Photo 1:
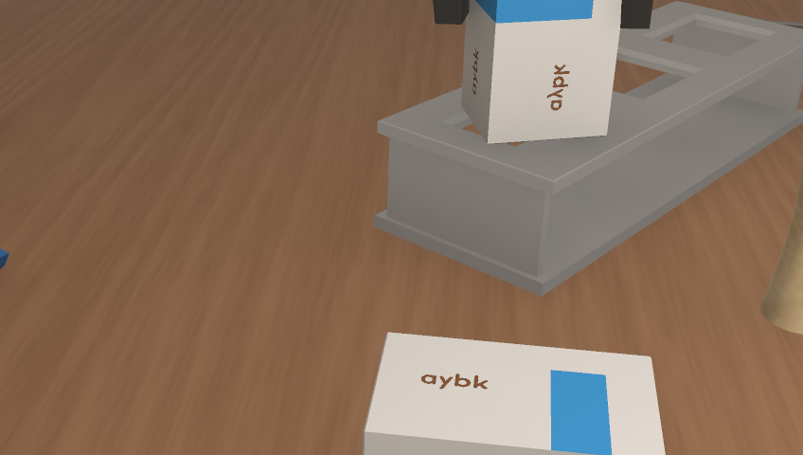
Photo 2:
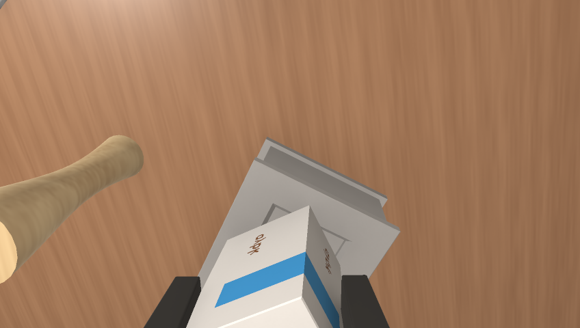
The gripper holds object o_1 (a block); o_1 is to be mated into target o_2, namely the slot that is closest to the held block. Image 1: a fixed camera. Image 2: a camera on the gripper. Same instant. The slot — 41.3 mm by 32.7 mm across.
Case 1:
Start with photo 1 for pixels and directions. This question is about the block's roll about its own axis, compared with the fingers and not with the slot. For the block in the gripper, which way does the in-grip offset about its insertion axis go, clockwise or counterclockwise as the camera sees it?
counterclockwise

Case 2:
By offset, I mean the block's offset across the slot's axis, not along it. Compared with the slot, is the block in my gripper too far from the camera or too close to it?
It's too close to the camera.

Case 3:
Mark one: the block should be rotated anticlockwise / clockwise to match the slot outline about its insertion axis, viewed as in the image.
anticlockwise

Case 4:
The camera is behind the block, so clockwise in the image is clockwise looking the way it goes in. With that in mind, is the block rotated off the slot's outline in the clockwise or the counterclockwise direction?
It's rotated off in the clockwise direction.

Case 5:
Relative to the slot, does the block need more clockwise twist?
No.

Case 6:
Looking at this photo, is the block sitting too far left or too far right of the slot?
It's sitting too far right.

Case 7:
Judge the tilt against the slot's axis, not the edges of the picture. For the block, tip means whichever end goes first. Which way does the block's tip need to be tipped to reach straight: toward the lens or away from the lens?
Toward the lens, by 2°.

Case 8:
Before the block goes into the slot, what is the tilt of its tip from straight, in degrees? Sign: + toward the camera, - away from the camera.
-2°

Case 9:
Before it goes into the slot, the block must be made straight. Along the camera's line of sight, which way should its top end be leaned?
Away from the camera
